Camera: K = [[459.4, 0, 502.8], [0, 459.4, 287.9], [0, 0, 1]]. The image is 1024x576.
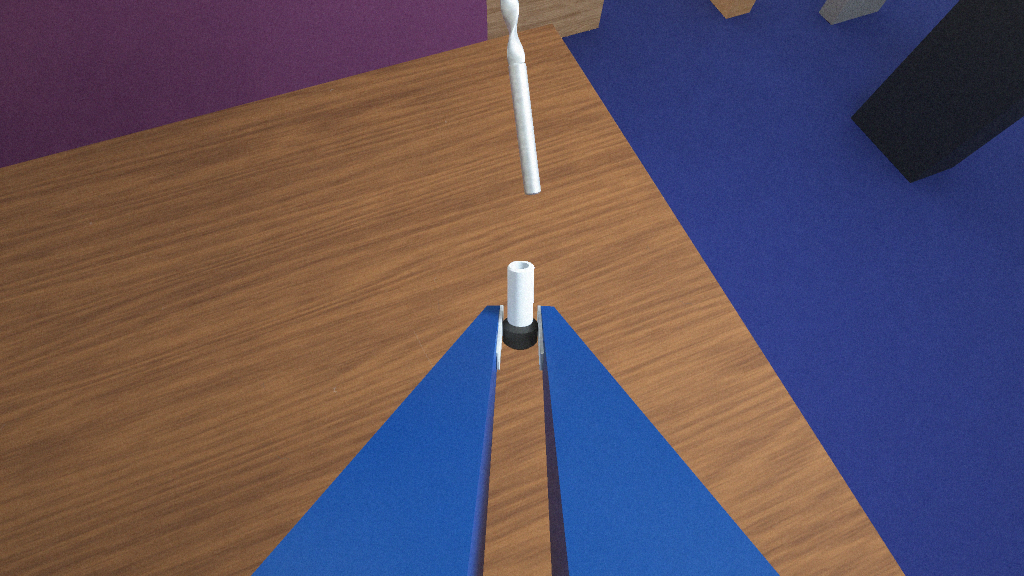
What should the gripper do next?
Tilt the held drill bit's tail end 8.5° right and 7.1° closer to the camera, pivoting on its leading end. Shift the held drill bit 2.6 mm left and 2.3 mm farther from the camera. Then slide it straight in.
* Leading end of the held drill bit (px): x=532, y=193
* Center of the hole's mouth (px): x=520, y=265
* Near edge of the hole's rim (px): x=520, y=268
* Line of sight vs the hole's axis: 65.6°
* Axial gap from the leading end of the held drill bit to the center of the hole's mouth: 19.7 mm
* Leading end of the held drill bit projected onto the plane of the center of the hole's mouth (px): x=530, y=269
